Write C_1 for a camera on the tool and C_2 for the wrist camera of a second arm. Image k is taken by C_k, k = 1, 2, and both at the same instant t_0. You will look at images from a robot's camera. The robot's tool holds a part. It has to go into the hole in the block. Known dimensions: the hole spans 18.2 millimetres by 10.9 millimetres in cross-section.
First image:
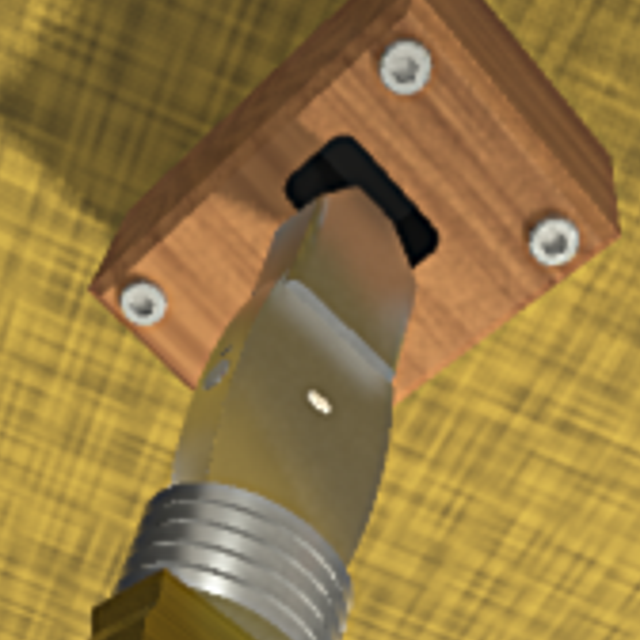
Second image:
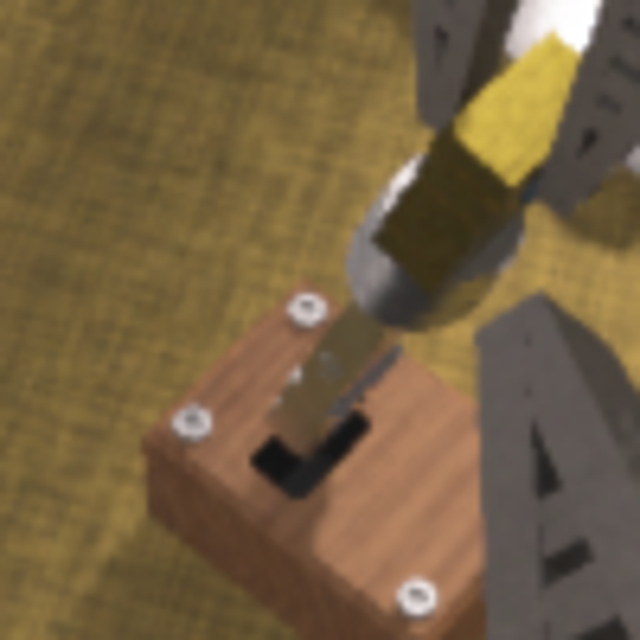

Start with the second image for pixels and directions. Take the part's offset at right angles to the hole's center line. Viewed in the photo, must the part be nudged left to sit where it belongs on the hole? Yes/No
No

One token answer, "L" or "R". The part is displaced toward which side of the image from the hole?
L

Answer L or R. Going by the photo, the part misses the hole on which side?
L

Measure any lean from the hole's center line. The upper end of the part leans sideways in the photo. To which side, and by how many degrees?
Right, 14.2°

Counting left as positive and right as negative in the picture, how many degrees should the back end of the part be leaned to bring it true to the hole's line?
14.2°

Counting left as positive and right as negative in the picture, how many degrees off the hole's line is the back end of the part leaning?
-14.2°

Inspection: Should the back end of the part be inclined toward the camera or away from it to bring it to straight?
The back end should be inclined 3.8° away from the camera.
